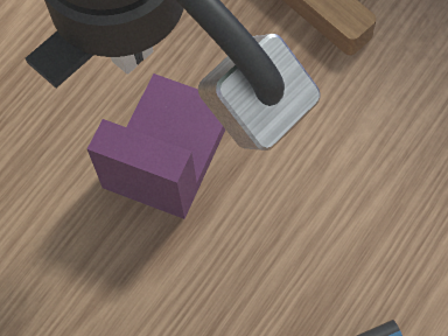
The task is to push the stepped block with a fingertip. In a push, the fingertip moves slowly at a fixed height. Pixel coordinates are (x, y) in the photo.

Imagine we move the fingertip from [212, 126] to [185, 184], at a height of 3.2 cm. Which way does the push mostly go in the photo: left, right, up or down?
down

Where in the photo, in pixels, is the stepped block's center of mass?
[156, 154]

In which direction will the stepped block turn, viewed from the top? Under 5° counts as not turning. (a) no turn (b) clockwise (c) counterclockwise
b
